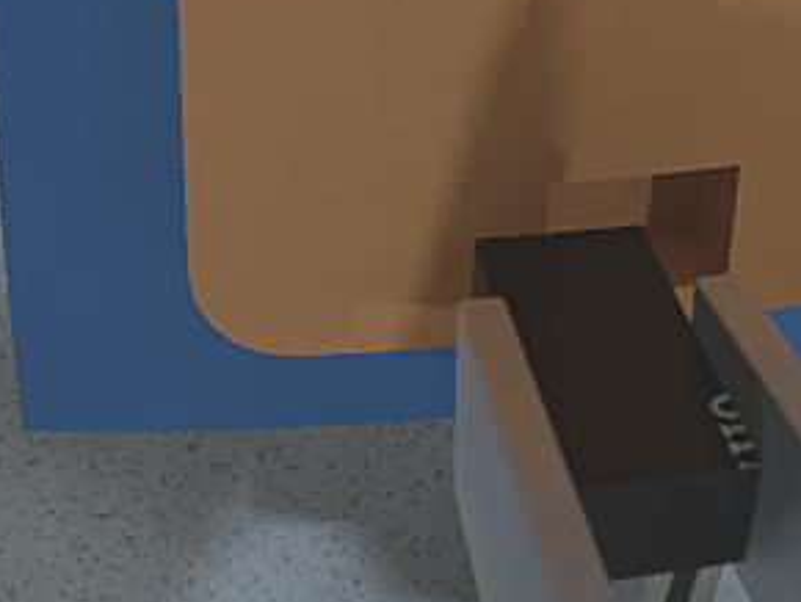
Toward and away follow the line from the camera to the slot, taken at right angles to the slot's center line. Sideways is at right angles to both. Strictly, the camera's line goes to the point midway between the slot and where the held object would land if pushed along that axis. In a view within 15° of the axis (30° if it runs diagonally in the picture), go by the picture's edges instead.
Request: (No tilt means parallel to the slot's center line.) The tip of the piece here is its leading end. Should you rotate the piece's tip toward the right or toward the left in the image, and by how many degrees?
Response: Toward the left, 2°

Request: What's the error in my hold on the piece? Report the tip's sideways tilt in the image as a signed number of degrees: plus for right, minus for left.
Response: 2°

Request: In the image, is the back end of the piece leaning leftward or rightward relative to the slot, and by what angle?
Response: Leftward, 2°

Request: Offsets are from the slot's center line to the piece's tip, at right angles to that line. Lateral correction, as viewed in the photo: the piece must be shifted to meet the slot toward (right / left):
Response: Right

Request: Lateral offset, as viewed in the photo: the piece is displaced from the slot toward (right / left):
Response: Left

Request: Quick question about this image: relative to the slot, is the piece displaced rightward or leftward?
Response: It's displaced leftward.
